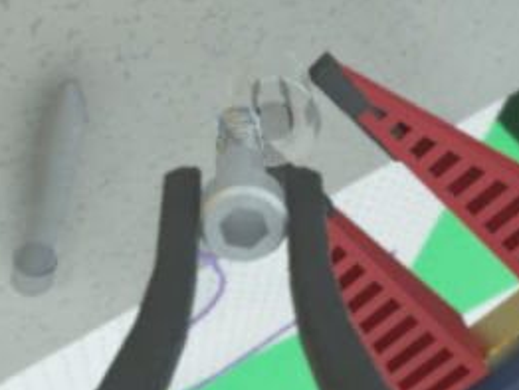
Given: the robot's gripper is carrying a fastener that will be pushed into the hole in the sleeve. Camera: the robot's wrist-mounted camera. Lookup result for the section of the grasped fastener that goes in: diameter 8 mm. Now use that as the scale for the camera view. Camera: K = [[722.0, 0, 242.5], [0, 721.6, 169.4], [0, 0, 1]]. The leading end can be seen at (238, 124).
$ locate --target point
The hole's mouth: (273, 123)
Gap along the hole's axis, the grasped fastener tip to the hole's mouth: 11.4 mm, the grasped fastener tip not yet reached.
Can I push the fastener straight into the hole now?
No. Tilt the fastener's back end 4° nearer to the camera, pivoting on its leading end. Move the fastener 6.6 mm to the right and 4.5 mm further from the camera. Then guide it straight in.
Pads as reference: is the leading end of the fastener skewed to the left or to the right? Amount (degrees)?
Left, 2°
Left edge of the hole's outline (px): (252, 124)
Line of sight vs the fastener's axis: 24°
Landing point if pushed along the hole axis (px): (238, 103)
